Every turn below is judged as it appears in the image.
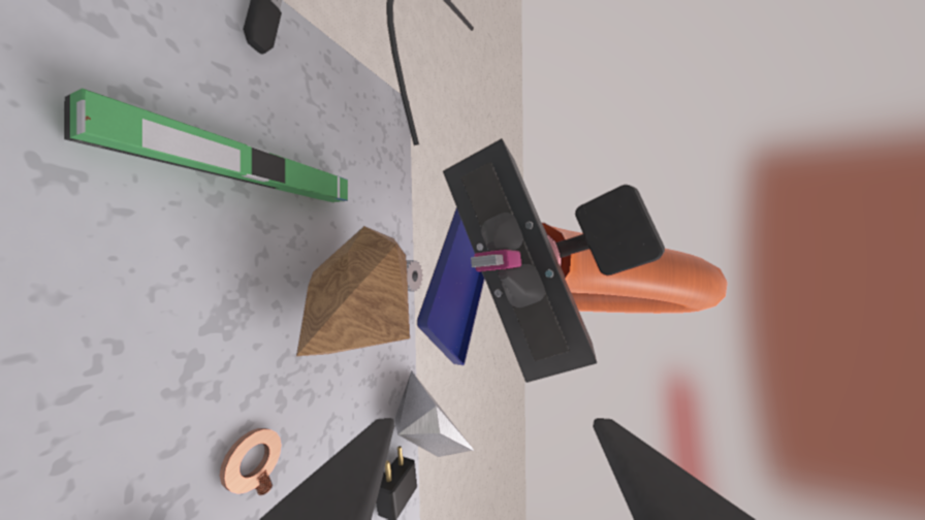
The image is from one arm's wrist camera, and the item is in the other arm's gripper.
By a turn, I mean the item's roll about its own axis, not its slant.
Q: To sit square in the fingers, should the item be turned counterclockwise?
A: yes
